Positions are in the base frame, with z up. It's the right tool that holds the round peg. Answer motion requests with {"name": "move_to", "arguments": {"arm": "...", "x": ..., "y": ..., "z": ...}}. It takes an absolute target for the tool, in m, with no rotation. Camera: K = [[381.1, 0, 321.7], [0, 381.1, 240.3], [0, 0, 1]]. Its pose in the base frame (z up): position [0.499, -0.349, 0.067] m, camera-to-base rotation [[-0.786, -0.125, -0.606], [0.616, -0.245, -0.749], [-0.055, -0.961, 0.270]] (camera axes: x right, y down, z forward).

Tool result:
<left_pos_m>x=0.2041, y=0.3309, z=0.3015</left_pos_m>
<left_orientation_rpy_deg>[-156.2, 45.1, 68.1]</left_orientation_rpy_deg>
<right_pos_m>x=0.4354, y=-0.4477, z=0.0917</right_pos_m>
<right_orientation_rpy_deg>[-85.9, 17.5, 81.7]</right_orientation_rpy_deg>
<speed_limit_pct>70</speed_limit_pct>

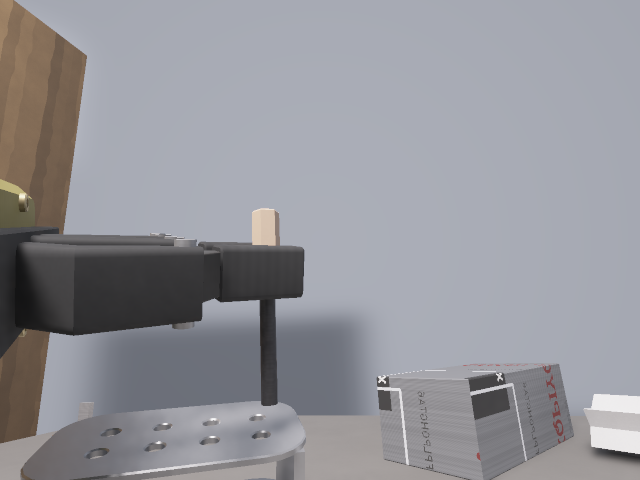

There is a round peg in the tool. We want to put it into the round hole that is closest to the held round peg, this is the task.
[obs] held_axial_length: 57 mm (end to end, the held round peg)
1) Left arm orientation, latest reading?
[-156.2, 45.1, 68.1]
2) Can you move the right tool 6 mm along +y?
{"name": "move_to", "arguments": {"arm": "right", "x": 0.4354, "y": -0.4417, "z": 0.0917}}
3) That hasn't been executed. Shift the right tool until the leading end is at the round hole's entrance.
{"name": "move_to", "arguments": {"arm": "right", "x": 0.4364, "y": -0.4513, "z": 0.0834}}
